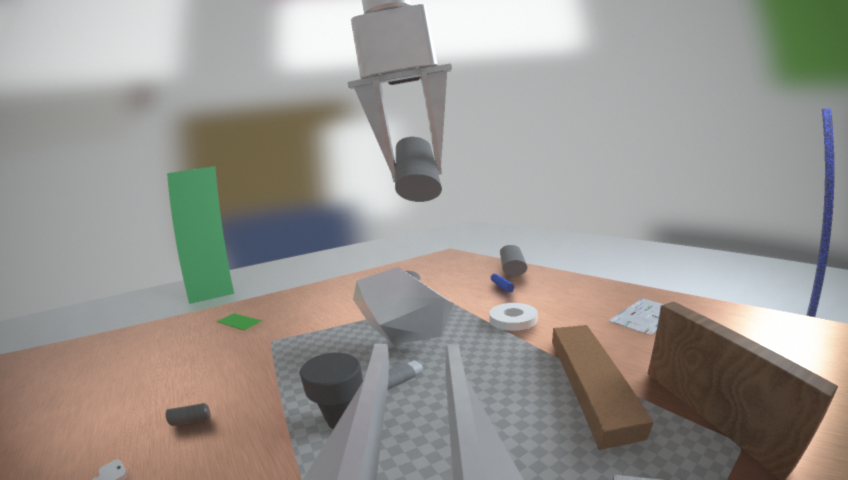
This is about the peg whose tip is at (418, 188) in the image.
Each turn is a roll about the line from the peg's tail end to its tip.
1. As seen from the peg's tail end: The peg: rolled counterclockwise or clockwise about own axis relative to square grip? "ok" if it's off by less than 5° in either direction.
counterclockwise
